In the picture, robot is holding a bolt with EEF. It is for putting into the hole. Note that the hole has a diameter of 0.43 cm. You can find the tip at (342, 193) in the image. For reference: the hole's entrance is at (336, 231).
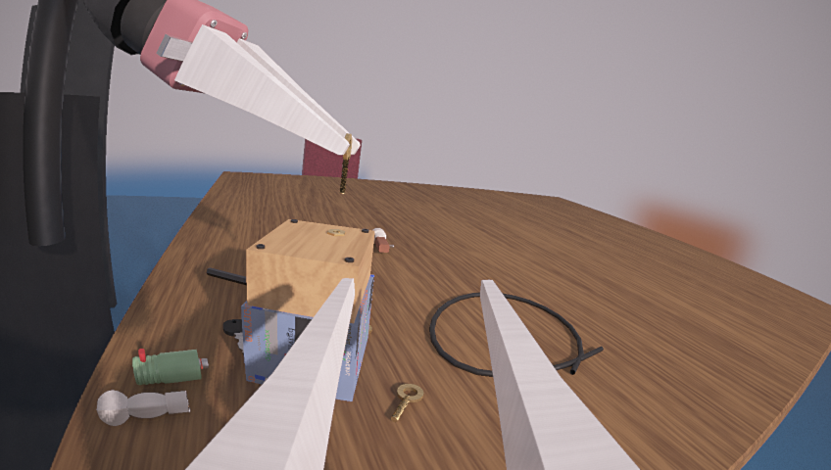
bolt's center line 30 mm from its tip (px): (348, 139)
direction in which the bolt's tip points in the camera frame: [-0.11, 0.99, 0.08]
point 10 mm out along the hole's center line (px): (337, 214)
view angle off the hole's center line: 74°
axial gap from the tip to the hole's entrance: 24.9 mm
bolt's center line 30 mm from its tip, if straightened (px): (348, 139)
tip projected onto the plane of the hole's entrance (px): (338, 236)
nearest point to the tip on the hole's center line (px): (340, 189)
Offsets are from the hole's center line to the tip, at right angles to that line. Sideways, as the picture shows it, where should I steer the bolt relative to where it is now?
Further left
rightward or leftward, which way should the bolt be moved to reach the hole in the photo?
leftward
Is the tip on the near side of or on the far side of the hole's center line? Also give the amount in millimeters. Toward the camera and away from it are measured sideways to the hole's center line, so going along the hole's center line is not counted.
near side, 10.4 mm
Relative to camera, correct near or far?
Far
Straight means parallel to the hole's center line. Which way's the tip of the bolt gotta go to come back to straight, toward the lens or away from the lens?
Away
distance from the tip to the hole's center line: 10.4 mm
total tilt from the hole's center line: 10°
